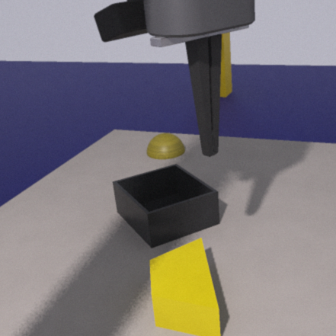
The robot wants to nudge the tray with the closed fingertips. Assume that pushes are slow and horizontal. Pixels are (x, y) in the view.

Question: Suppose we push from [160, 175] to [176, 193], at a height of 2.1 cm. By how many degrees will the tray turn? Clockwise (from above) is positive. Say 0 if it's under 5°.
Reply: 13
